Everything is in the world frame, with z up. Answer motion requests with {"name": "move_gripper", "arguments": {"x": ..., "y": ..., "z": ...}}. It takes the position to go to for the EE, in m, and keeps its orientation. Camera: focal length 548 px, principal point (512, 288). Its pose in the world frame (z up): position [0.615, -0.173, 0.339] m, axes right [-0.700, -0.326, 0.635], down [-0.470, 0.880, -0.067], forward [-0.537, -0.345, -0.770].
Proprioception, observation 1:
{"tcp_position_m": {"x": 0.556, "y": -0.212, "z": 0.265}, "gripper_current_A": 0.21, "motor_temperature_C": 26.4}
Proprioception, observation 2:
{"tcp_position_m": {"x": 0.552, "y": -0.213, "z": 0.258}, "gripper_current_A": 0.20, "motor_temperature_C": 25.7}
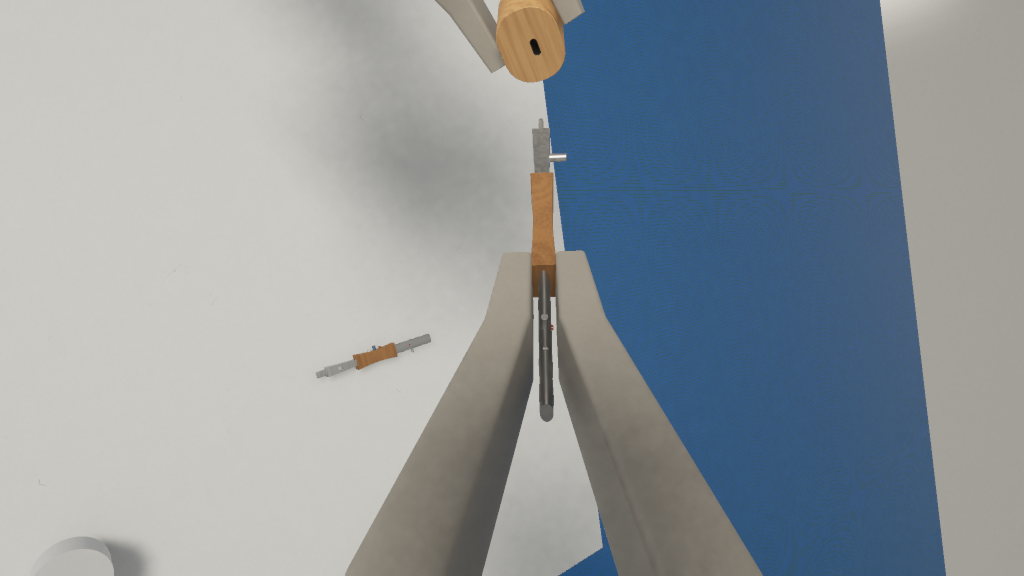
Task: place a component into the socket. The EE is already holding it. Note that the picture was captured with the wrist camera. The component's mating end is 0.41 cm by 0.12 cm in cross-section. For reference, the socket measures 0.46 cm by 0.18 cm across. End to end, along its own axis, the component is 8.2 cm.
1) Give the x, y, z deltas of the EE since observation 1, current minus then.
{"x": -0.004, "y": -0.001, "z": -0.007}
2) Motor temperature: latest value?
25.7 C
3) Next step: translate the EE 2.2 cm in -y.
{"name": "move_gripper", "arguments": {"x": 0.552, "y": -0.235, "z": 0.258}}
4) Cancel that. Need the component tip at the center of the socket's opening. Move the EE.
{"name": "move_gripper", "arguments": {"x": 0.560, "y": -0.236, "z": 0.252}}
